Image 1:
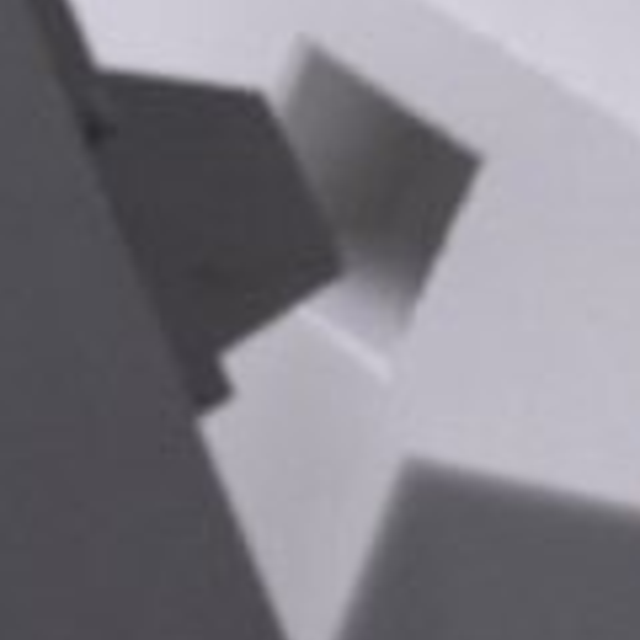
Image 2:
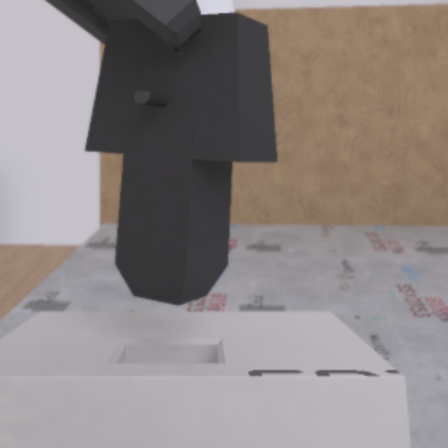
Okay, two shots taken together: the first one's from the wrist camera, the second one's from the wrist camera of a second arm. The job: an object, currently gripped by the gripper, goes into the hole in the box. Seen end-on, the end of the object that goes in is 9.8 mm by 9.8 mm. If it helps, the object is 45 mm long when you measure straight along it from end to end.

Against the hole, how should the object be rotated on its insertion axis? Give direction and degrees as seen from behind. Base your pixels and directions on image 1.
Anticlockwise 31°
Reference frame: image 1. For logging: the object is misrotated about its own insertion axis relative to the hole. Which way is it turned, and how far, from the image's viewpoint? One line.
clockwise 31 degrees
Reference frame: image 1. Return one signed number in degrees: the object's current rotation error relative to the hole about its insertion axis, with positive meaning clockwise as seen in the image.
31
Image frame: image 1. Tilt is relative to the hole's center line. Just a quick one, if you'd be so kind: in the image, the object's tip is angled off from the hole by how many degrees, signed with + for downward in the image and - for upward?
+6°
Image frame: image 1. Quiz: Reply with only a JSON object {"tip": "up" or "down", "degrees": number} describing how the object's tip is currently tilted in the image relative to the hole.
{"tip": "down", "degrees": 6}
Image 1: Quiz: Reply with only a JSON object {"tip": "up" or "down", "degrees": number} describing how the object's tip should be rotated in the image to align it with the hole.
{"tip": "up", "degrees": 6}
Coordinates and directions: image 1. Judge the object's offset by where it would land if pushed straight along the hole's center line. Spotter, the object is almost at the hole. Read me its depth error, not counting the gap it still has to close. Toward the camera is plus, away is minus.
-0.8 mm
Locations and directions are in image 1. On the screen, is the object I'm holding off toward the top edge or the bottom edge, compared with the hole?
bottom
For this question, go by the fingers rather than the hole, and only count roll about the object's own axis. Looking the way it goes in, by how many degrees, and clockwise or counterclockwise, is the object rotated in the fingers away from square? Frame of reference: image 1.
It's rotated 30° clockwise away from square.
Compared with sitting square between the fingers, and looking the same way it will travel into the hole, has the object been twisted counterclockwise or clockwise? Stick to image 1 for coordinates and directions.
clockwise
